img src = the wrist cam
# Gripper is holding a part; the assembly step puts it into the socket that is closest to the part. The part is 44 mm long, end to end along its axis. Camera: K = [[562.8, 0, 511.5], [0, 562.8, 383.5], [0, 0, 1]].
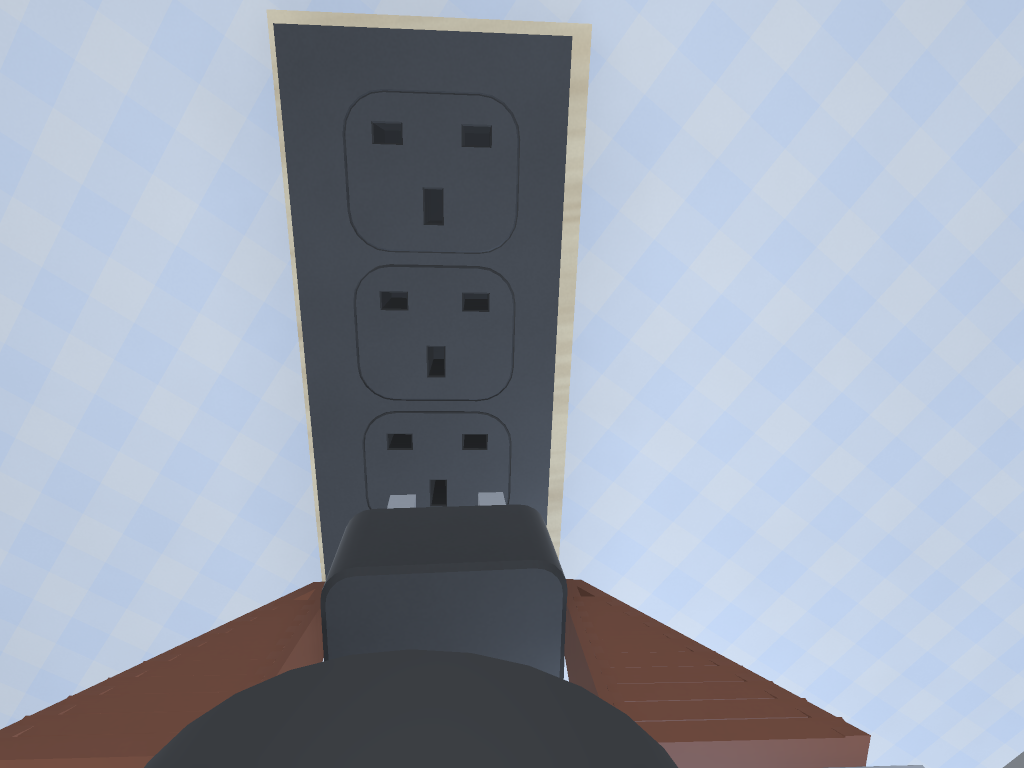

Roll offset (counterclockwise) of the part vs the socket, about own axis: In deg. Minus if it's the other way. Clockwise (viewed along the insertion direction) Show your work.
Across its leading end, its midline runs from (391, 536) to (502, 532)
Matched to the socket, that would run from (391, 536) to (502, 532)
So it's rolled about 0°
Final answer: 0
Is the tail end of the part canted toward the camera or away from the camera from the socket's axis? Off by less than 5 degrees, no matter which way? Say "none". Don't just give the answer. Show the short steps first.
If it were straight, the part would be seen about 34° from end-on
It's seen about 27° from end-on
Its tail end leans 34 - 27 = 7° toward the camera, so its leading end points away from the camera
Final answer: Toward
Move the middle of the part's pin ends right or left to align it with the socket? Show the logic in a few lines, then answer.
Leading end at (447, 534), socket at (438, 470)
Gap along the axis ≈ 26.3 mm
Pushed straight in, it lands at (452, 484)
Its miss has a component of 16.3 px right
Scale that way ≈ 3.34 px/mm
Offset = 16.3 / 3.34 = 4.9 mm
Final answer: Left
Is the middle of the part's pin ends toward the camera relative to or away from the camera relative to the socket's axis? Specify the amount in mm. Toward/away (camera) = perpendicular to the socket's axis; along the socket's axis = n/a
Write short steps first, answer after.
Leading end at (447, 534), socket at (438, 470)
Gap along the axis ≈ 26.3 mm
Pushed straight in, it lands at (452, 484)
Its miss has a component of 12.1 px away from the camera
Scale that way ≈ 2.97 px/mm
Offset = 12.1 / 2.97 = 4.1 mm
Final answer: Away, 4.1 mm
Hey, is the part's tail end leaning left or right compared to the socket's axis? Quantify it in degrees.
Right, 3 degrees
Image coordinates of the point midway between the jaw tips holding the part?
(448, 596)
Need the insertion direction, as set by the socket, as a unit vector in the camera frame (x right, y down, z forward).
[-0.05, -0.32, 0.95]
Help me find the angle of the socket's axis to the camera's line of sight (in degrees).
28 degrees
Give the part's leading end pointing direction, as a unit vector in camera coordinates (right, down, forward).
[-0.11, -0.21, 0.97]
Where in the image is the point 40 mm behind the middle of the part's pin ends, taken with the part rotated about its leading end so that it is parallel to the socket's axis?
(435, 654)
